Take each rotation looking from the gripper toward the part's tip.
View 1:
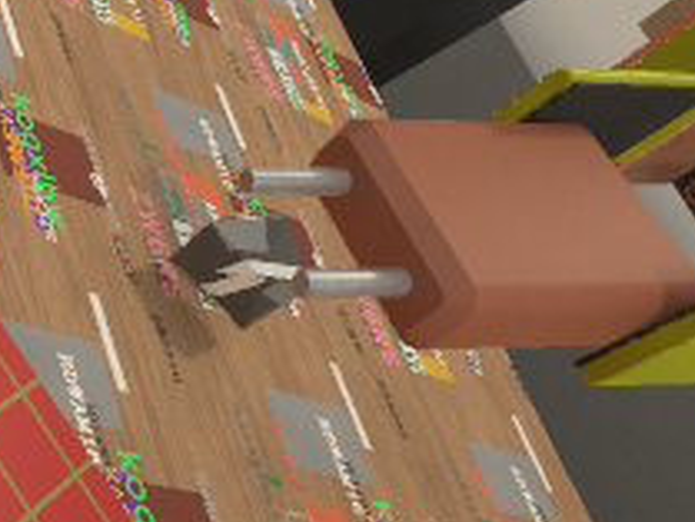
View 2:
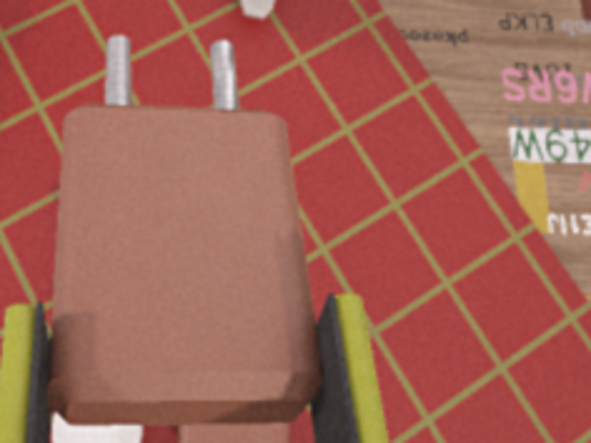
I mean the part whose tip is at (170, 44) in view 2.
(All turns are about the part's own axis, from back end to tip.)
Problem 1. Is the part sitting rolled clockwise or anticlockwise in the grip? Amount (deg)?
Clockwise, 5°
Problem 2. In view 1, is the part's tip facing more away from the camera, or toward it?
Toward
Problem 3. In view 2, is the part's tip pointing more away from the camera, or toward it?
Away
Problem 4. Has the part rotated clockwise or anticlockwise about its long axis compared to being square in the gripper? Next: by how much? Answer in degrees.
Clockwise, 5°
